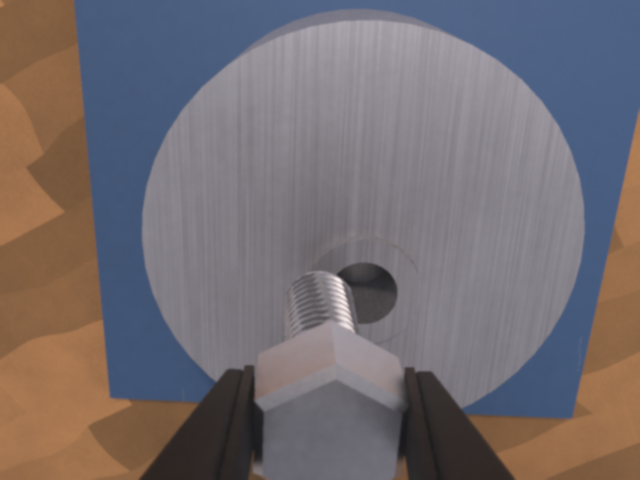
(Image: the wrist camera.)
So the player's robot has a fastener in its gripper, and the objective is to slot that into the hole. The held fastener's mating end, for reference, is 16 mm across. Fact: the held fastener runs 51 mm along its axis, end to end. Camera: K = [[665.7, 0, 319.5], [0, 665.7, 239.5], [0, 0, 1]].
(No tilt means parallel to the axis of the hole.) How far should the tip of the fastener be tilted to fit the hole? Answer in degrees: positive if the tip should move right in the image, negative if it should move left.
+3°
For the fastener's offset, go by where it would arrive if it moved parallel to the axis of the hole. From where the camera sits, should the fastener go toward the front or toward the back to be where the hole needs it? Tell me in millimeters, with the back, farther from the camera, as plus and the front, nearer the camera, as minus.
+3.4 mm
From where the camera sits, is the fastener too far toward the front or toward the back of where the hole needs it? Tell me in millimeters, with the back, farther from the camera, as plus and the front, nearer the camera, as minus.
-3.4 mm
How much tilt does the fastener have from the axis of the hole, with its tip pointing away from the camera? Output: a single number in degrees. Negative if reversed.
0
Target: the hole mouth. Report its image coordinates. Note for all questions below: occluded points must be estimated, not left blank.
[363, 293]
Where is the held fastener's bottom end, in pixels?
[318, 300]
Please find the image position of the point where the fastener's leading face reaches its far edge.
[319, 327]
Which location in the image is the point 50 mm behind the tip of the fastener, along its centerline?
[330, 442]
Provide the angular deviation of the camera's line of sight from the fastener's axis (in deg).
27°
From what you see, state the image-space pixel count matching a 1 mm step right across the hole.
4.1
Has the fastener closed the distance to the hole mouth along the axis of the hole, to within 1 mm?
no
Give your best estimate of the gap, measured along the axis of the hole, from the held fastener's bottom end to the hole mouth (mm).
9.8 mm
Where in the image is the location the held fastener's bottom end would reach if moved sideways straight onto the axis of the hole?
[365, 312]
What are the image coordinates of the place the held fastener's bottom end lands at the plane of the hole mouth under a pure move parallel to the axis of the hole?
[319, 282]
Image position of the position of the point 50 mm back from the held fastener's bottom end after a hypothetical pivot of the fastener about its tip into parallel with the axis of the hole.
[312, 440]
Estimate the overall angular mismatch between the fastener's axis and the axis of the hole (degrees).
3°
